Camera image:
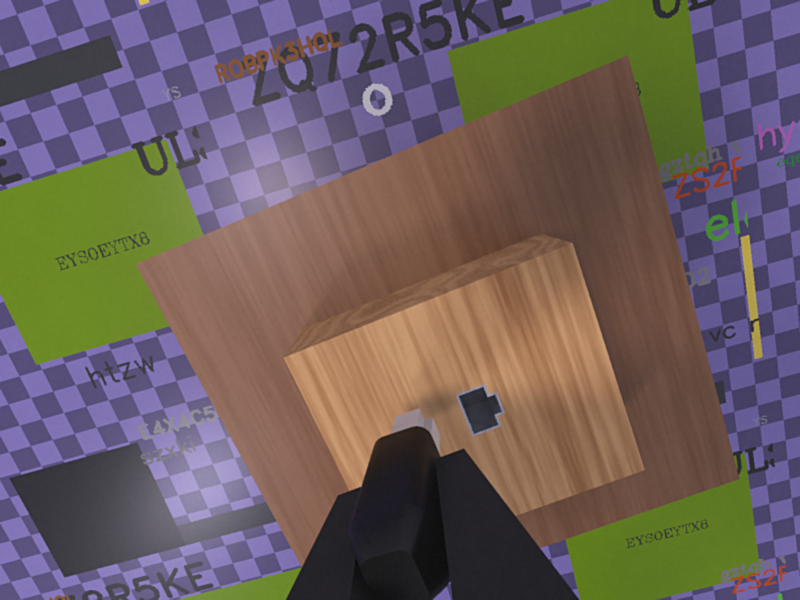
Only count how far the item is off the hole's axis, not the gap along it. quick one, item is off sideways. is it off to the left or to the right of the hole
to the left
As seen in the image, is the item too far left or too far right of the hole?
Too far left
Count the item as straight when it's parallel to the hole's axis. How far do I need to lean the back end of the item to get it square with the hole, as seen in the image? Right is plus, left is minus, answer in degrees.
5.7°
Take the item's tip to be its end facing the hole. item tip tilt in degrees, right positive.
5.7
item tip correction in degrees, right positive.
-5.7
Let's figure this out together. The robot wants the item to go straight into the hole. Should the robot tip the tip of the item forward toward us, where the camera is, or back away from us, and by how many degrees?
Forward toward us, 3.7 degrees.
